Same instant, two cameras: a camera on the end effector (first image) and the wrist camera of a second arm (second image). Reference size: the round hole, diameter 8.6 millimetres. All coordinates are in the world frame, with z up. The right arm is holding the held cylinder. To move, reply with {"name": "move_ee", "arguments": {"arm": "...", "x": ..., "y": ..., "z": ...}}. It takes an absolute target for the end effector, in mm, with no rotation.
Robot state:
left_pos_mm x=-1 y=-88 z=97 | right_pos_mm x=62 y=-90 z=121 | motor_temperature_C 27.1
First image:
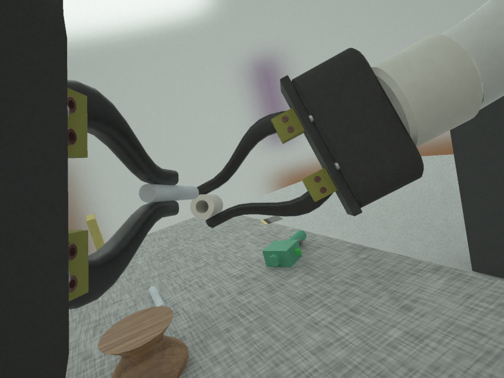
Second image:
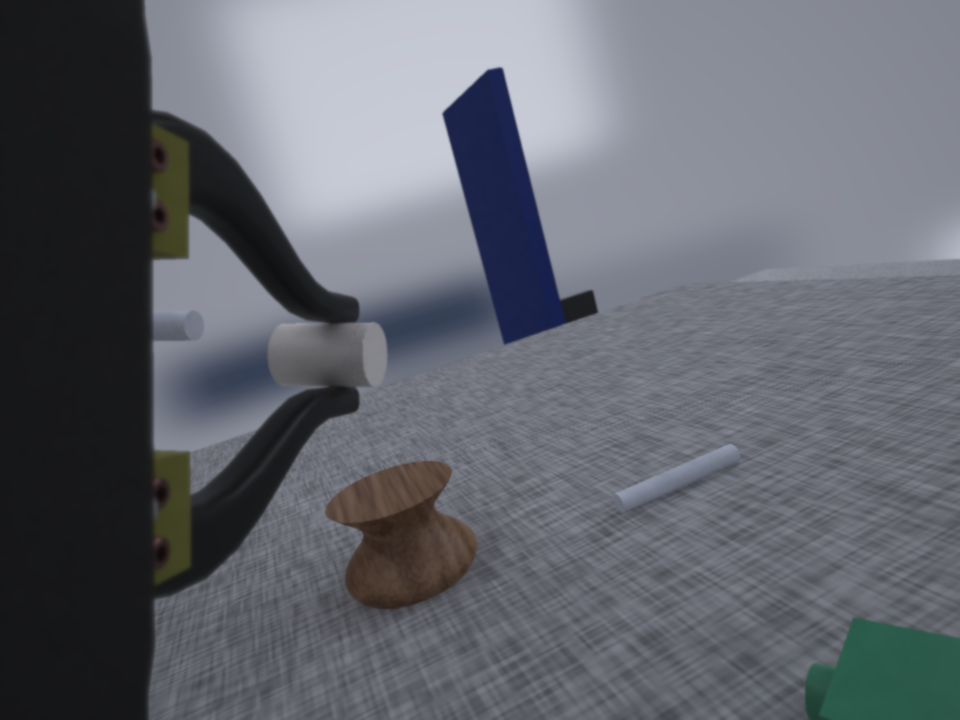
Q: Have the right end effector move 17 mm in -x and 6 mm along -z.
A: {"name": "move_ee", "arguments": {"arm": "right", "x": 45, "y": -90, "z": 115}}
